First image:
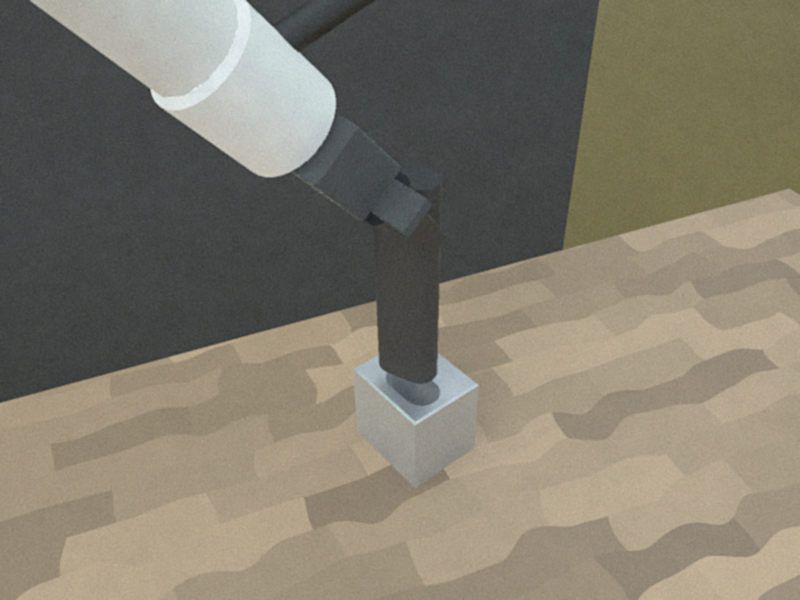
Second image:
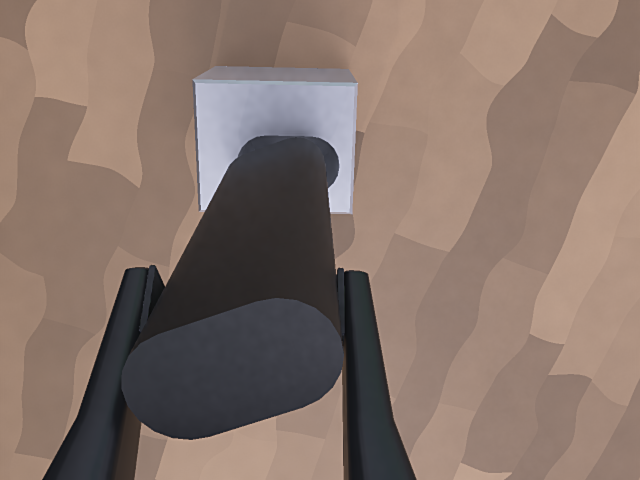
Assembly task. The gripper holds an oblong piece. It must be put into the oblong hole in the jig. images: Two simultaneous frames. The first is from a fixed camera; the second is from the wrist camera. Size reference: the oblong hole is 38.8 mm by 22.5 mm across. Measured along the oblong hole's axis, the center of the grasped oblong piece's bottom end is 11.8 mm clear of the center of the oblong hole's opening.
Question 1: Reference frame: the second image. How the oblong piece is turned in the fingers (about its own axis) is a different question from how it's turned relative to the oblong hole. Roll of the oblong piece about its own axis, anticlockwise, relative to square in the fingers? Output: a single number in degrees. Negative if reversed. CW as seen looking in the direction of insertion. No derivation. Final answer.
+21.0

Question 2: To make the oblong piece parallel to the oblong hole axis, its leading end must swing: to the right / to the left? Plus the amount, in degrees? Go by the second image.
0.0 deg

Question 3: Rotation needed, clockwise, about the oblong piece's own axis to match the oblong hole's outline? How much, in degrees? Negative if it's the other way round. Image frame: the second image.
+21.0

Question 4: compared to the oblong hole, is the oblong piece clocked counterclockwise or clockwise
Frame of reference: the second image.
counterclockwise
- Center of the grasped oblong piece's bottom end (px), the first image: [407, 366]
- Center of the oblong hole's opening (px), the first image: [412, 384]
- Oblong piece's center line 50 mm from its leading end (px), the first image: [407, 301]
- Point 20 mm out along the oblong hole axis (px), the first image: [412, 360]
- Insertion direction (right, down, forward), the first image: [0.01, 0.78, 0.63]
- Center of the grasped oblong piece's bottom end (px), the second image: [275, 173]
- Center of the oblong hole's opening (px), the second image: [288, 165]
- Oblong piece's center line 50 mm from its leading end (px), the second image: [265, 217]
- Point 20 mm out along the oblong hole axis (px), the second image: [286, 179]
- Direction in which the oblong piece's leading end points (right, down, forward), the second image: [-0.02, -0.34, 0.94]
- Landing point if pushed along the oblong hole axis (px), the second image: [276, 165]
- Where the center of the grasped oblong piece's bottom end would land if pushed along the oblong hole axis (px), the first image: [408, 380]

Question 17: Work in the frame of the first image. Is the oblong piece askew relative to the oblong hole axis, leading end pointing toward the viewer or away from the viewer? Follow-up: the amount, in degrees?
0.0 deg

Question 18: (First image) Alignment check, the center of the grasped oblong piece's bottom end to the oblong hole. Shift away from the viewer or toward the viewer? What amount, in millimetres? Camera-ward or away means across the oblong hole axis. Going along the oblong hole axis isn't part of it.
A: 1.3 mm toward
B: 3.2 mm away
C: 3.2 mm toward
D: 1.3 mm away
C

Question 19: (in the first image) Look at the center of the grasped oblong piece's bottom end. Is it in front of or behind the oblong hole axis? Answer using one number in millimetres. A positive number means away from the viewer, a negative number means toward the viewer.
+3.2
